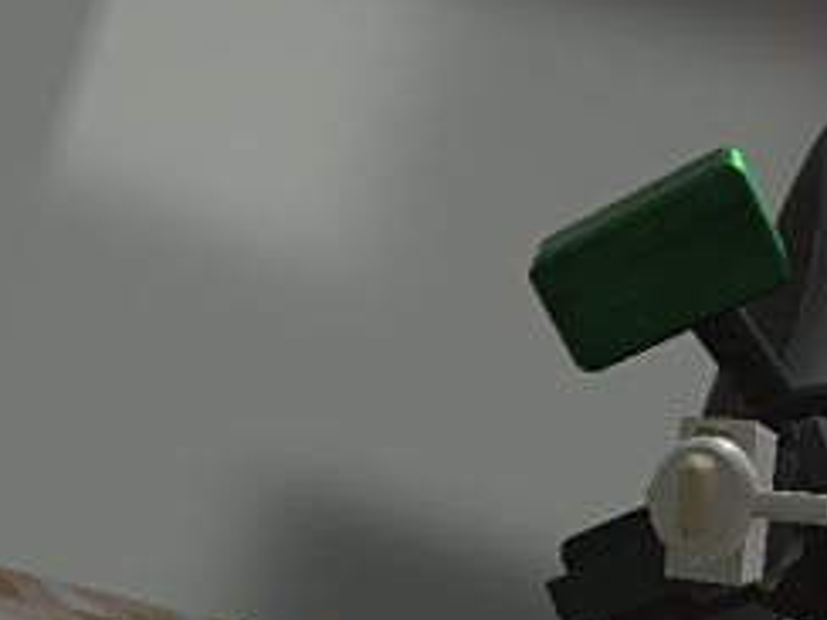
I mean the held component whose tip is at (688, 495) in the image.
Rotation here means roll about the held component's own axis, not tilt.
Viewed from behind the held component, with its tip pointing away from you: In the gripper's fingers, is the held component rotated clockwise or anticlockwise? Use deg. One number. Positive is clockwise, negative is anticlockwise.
-29
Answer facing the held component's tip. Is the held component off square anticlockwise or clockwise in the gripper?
clockwise
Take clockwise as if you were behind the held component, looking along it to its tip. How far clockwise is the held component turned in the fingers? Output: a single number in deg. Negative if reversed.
-29
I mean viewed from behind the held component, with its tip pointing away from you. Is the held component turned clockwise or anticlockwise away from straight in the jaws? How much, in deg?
anticlockwise, 29 deg
